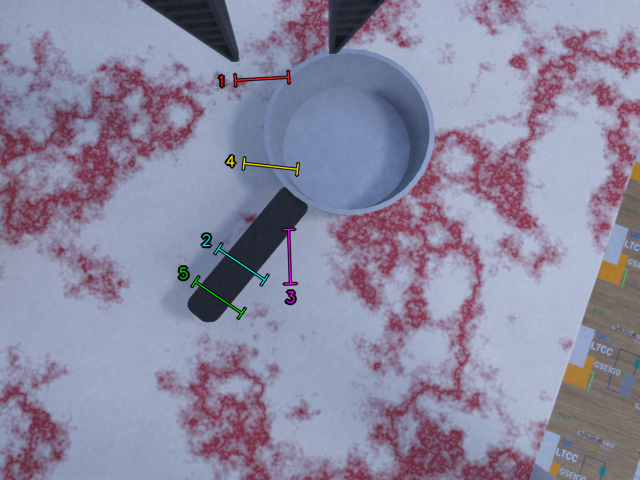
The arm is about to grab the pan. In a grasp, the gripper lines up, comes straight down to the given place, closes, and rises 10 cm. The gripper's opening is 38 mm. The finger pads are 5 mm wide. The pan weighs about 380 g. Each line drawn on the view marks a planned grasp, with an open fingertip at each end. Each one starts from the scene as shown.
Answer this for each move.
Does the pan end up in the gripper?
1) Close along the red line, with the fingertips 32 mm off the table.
No.
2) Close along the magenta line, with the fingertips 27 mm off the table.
No.
